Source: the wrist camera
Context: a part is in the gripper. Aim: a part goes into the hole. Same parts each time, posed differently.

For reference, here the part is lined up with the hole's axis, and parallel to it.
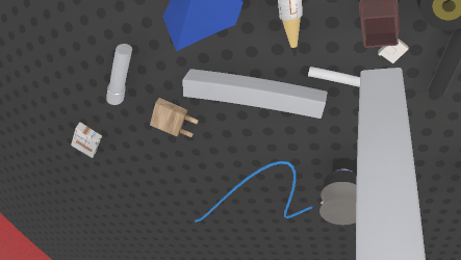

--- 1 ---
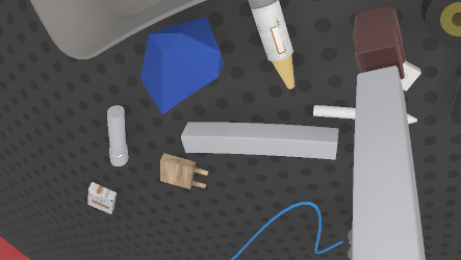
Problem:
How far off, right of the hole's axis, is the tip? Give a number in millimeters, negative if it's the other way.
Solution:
0
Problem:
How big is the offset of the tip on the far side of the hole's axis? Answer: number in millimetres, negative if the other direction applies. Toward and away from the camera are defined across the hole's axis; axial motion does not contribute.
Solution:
0
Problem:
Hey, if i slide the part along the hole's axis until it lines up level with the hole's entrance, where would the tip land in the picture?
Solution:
(380, 66)
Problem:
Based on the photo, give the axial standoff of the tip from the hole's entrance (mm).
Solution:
20 mm

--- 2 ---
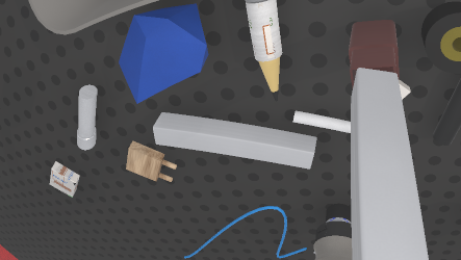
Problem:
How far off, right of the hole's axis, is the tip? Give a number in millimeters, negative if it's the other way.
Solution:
0
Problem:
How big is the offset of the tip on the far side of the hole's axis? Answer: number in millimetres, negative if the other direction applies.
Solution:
-3
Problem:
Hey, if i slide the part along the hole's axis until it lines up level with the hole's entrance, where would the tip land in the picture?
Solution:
(373, 80)
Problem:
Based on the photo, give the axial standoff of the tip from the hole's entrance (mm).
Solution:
6 mm

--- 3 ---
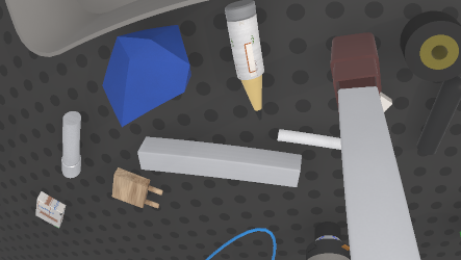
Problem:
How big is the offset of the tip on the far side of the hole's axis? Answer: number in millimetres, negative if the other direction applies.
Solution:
2
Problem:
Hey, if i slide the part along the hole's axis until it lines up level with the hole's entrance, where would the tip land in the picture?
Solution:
(358, 99)
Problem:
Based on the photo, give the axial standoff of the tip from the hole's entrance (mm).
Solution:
5 mm

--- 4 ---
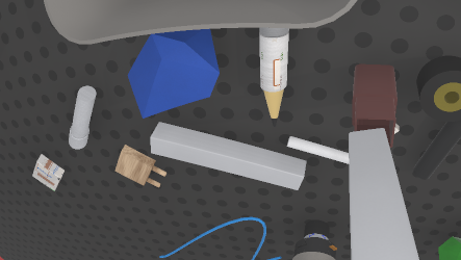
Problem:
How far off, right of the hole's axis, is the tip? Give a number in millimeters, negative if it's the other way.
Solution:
-3
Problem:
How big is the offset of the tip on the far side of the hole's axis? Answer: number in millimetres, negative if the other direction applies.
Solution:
0
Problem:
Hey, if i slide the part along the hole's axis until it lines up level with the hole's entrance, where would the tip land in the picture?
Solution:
(368, 133)
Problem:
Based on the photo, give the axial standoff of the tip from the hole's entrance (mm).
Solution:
11 mm

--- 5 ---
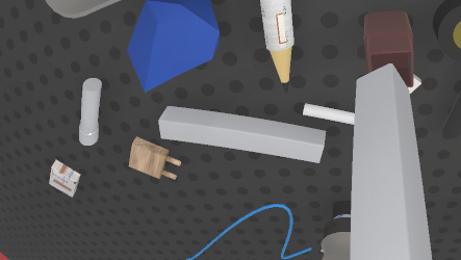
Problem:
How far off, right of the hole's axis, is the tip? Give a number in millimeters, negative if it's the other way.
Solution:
-5
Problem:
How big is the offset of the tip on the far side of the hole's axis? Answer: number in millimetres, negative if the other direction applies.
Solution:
2
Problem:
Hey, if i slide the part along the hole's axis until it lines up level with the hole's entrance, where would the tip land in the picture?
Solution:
(382, 75)
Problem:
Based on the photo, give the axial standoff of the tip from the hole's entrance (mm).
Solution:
11 mm

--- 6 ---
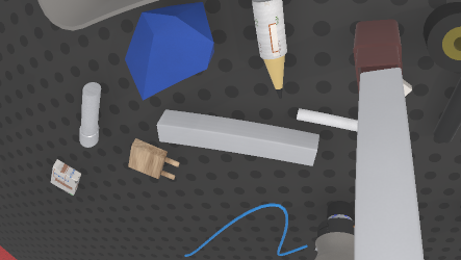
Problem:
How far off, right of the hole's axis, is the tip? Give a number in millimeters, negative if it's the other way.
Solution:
2
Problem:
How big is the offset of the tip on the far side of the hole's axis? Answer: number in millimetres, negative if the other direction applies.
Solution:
-4
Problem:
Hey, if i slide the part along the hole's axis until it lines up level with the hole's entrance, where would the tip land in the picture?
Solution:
(382, 75)
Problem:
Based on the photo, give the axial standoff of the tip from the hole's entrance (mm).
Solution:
11 mm

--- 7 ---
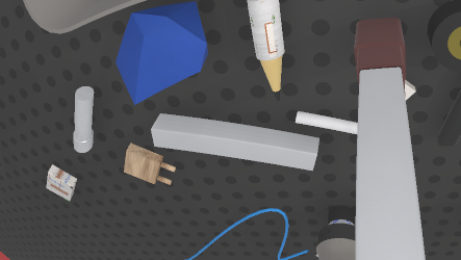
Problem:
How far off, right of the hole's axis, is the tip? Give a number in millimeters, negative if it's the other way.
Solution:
0
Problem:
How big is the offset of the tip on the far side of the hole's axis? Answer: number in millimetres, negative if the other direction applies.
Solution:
0
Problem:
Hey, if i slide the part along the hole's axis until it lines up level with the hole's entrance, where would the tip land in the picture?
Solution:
(381, 83)
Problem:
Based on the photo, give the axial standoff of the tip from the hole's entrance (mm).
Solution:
1 mm
